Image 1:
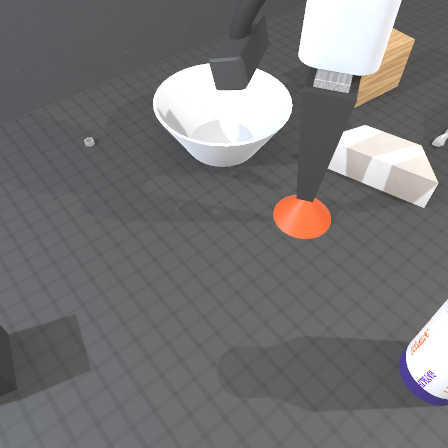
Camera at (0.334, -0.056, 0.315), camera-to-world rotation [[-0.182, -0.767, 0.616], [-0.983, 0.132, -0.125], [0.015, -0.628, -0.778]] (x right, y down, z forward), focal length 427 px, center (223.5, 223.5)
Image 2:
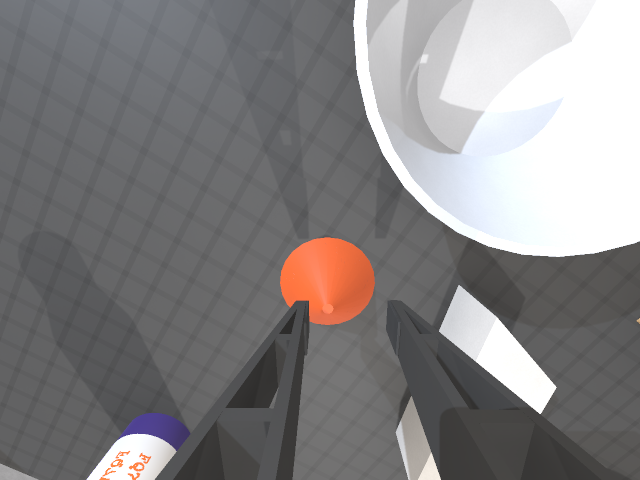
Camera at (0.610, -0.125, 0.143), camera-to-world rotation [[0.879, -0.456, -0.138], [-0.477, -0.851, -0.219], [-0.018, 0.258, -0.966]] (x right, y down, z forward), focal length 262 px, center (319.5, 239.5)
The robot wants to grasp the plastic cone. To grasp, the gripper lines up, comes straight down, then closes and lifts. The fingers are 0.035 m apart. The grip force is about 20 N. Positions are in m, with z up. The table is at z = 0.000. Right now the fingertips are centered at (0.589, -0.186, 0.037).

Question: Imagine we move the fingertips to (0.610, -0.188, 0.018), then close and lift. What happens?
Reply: A finger hits the plastic cone on the way in.

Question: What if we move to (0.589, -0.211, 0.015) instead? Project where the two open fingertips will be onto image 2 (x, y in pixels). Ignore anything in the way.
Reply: (333, 329) and (396, 329)

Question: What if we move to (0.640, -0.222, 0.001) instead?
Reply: (418, 294) and (477, 294)

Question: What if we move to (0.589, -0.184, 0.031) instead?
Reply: (308, 305) and (382, 305)
